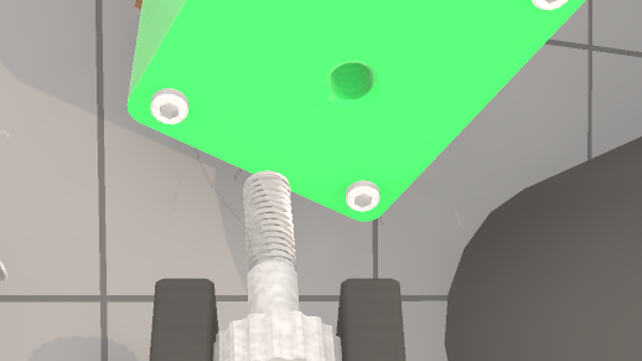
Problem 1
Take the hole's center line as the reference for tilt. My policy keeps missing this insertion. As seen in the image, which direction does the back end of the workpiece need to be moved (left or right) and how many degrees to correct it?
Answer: Left, 3 degrees
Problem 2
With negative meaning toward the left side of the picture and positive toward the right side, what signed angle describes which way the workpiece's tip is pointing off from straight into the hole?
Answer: -3°
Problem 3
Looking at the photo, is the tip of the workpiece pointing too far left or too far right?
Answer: It's pointing too far left.
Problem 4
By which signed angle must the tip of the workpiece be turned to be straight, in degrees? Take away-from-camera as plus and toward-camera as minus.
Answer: +3°
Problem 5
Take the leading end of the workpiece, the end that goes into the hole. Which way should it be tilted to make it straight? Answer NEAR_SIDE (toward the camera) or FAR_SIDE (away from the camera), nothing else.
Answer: FAR_SIDE
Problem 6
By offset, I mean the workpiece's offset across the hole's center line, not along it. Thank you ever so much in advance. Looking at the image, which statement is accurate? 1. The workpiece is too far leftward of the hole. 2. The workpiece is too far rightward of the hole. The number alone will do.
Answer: 1
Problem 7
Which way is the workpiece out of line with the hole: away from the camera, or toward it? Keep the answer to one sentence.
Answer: It is out of line toward the camera.
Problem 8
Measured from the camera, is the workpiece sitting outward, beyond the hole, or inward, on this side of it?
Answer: Inward
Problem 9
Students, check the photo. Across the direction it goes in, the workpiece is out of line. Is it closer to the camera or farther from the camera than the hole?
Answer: Closer
